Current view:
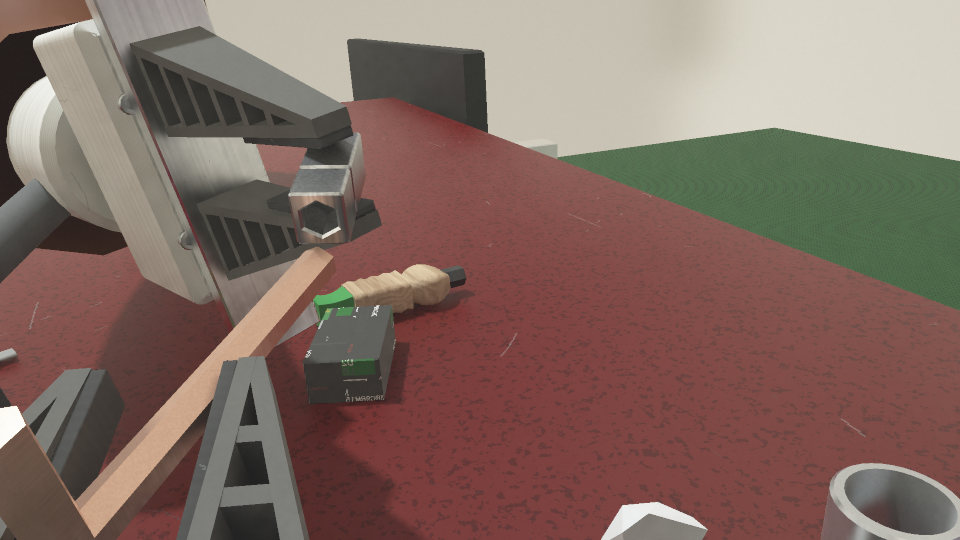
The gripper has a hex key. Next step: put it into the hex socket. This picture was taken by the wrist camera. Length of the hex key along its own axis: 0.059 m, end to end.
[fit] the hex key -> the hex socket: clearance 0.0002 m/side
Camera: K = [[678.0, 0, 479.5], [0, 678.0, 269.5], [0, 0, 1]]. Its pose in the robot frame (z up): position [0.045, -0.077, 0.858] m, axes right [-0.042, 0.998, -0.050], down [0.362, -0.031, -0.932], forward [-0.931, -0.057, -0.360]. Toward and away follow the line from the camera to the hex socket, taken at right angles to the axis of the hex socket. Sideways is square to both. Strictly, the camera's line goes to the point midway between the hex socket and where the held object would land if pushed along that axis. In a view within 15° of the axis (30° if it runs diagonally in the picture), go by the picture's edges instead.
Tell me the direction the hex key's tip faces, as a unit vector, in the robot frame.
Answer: [-0.93, 0.28, 0.24]
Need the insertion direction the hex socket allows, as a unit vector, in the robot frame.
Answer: [-0.96, -0.04, 0.27]
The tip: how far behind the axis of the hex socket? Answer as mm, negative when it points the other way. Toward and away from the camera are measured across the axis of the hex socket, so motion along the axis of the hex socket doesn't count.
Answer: 6.2
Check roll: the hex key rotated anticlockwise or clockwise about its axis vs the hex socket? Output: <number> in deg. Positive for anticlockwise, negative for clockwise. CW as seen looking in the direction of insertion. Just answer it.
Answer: 0
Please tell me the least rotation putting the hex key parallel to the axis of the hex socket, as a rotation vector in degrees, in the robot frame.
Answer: [5, 1, 18]
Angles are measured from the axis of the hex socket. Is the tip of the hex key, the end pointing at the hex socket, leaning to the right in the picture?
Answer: Yes
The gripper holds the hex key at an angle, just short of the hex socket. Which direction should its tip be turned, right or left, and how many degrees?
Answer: Left, 17 degrees
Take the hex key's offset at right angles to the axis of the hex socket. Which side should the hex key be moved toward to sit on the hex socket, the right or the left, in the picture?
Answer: left
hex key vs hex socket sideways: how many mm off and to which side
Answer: 2.3 mm, right
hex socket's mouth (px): (319, 219)
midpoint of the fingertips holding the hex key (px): (174, 381)
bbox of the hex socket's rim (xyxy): [300, 203, 337, 235]
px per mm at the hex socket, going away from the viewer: 4.9
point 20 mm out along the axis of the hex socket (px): (295, 295)
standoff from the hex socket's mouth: 2.4 mm
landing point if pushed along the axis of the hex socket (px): (324, 252)
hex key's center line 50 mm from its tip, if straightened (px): (244, 524)
